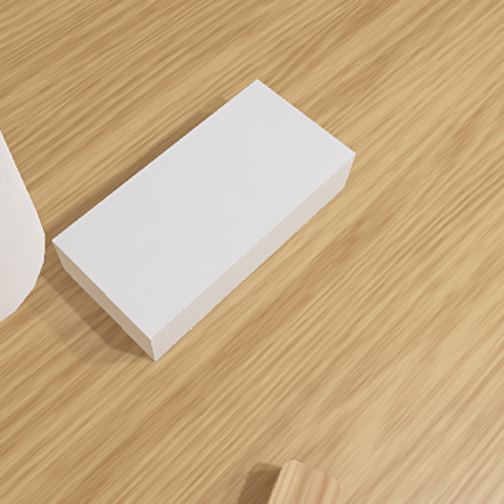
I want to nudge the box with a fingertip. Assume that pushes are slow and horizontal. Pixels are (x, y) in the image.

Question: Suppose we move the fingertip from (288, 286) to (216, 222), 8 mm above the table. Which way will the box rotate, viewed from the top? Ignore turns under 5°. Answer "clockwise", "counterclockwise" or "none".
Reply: none
